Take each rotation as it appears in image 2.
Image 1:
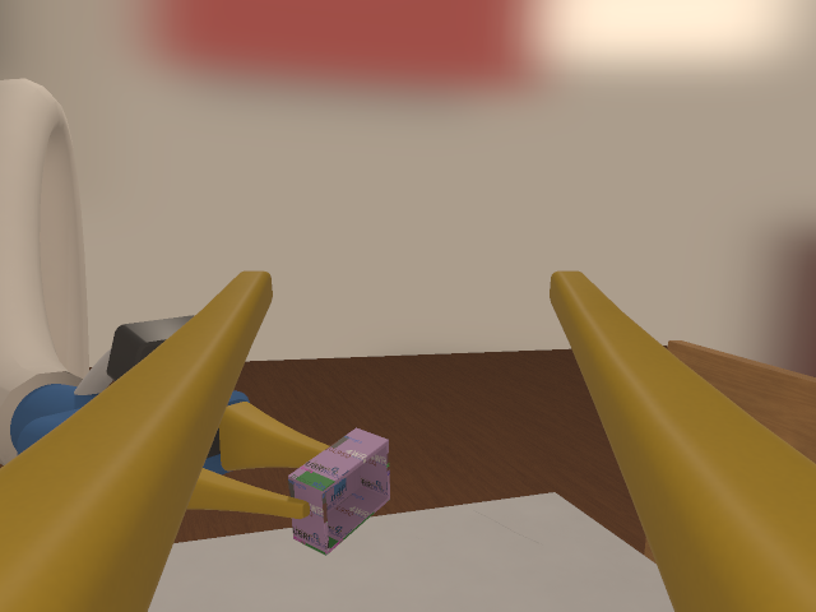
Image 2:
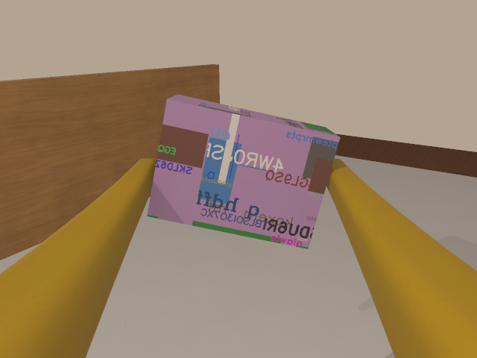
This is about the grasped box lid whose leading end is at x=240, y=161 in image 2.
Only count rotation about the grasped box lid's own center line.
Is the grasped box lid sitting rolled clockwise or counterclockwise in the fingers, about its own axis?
Clockwise
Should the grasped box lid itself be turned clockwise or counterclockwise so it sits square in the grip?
Counterclockwise
